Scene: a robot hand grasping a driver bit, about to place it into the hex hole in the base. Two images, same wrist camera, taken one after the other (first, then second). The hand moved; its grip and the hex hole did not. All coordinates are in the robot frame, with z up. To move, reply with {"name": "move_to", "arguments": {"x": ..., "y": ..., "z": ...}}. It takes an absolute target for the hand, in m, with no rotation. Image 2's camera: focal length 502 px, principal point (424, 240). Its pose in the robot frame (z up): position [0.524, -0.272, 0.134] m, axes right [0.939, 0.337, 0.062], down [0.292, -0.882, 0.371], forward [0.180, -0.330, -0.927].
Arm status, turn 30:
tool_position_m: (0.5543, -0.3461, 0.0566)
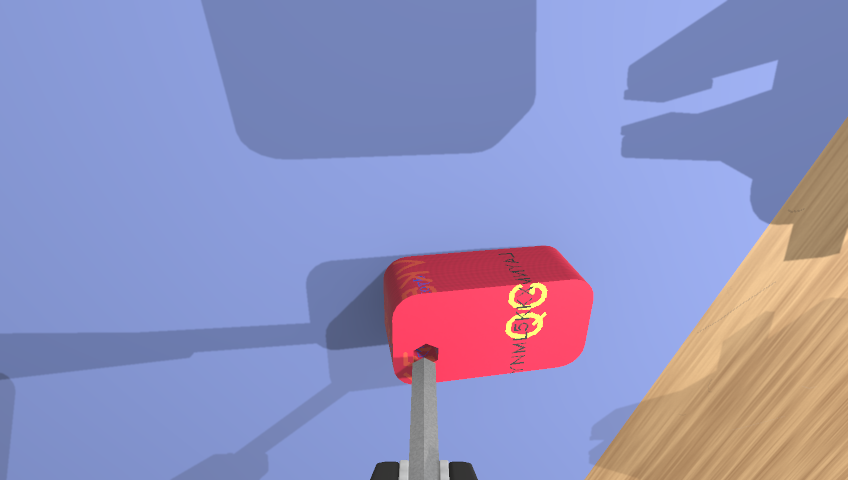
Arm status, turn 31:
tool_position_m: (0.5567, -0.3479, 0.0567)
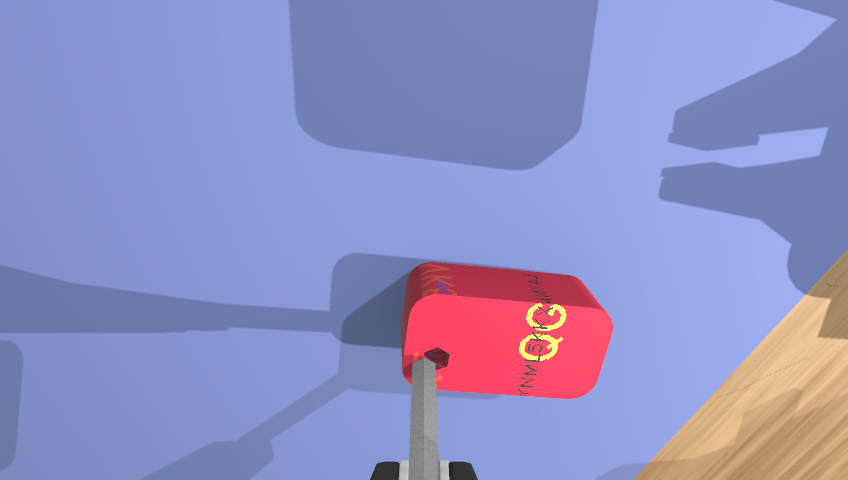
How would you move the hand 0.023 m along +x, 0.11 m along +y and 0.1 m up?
{"name": "move_to", "arguments": {"x": 0.5797, "y": -0.2379, "z": 0.1567}}
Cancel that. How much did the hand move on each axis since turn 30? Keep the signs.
(0.0024, -0.0018, 0.0001)
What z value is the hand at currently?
0.0567 m
